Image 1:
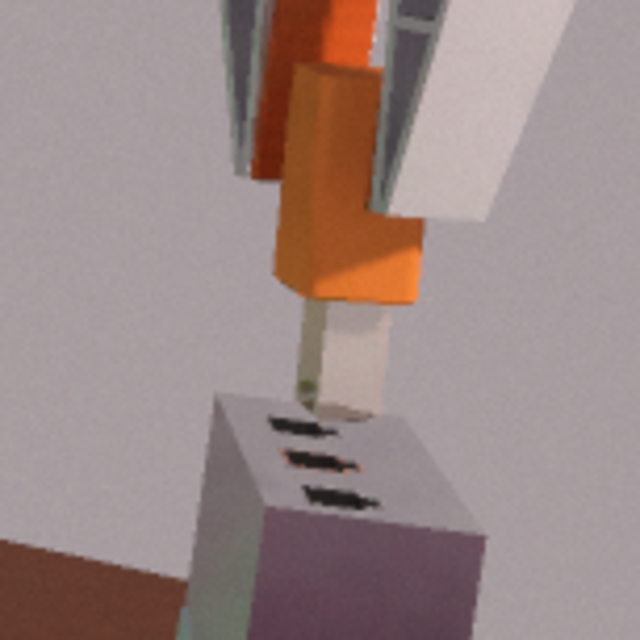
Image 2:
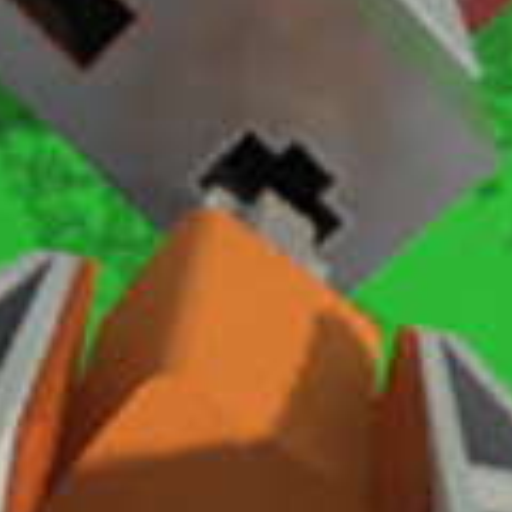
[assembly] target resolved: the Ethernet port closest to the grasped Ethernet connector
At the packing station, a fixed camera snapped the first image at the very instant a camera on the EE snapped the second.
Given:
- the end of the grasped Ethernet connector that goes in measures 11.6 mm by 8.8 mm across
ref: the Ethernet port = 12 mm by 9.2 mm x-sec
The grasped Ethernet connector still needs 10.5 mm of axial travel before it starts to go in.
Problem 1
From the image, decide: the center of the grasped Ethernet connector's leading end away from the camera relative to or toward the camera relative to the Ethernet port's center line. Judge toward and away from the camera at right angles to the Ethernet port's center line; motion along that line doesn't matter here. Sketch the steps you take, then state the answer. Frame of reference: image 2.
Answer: Image 2: tip at (250, 254), Ethernet port at (270, 202)
Image 1: tip at (331, 412), Ethernet port at (333, 498)
Let g be the gap along the axis, d the offset away from image 2's camera, and s the offset to the right in image 2
s ≈ -1.2 mm
In image 2 it looks 4.5 mm out along the axis: 0.32 g + 0.95 d + 0.01 s = 4.5
In image 1 it looks 10.3 mm out along the axis: 0.99 g - 0.13 d - 0.12 s = 10.3
Solving: g = 10.4 mm, d = 1.2 mm
Answer: away
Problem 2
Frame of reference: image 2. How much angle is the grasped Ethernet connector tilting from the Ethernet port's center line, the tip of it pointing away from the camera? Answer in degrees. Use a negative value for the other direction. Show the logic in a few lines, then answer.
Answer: If it were straight, the grasped Ethernet connector would be seen about 20° from end-on
It's seen about 23° from end-on
Its back end leans 23 - 20 = 3° away from the camera, so its tip points toward the camera
Answer: -3
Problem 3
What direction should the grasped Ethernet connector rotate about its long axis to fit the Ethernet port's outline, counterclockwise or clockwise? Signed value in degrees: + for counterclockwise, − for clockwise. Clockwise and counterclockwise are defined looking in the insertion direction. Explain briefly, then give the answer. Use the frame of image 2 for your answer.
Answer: Across its tip, its midline runs from (194, 214) to (304, 294)
Matched to the Ethernet port, that would run from (200, 207) to (298, 301)
So it's rolled about 8° counterclockwise
Answer: -8
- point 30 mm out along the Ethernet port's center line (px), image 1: (368, 257)
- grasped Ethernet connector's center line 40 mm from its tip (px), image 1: (363, 88)
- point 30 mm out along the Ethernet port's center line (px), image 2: (257, 333)
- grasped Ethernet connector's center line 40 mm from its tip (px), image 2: (209, 504)
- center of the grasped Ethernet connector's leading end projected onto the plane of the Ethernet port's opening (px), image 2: (255, 213)
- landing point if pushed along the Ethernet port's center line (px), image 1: (319, 496)
